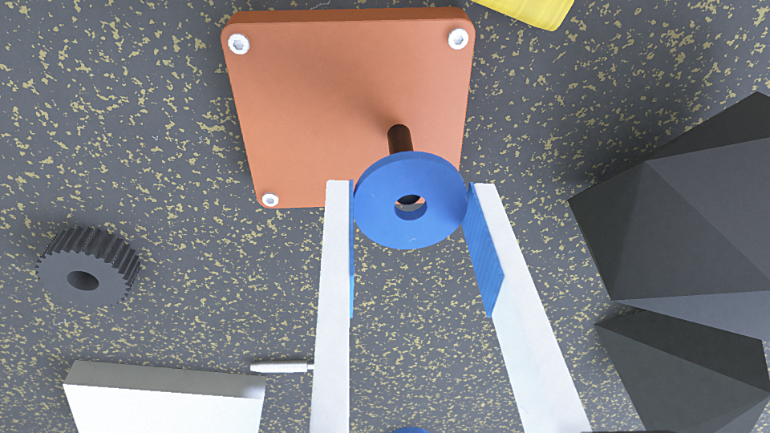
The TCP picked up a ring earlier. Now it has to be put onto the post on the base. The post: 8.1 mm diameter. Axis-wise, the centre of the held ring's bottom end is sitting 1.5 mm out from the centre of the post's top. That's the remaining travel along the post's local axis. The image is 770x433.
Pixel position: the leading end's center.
(409, 198)
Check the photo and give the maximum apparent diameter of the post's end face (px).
28
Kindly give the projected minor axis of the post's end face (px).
22
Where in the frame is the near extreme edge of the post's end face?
(406, 183)
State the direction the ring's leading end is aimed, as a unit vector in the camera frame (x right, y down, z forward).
[-0.05, -0.65, 0.76]
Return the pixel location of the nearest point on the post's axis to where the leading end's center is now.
(408, 197)
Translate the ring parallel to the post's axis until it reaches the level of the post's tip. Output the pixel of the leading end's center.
(408, 195)
